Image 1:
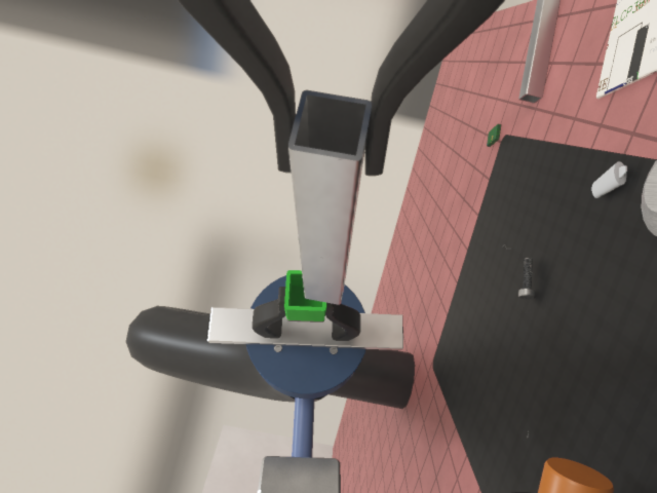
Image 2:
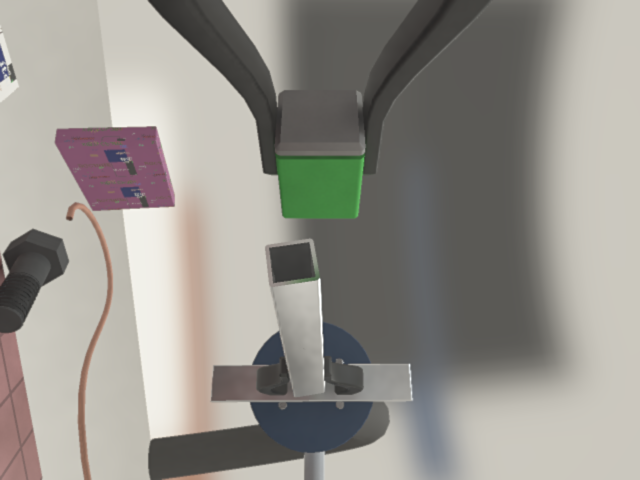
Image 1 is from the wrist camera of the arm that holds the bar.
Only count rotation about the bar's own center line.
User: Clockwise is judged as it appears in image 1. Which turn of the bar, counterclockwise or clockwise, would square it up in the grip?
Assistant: Counterclockwise
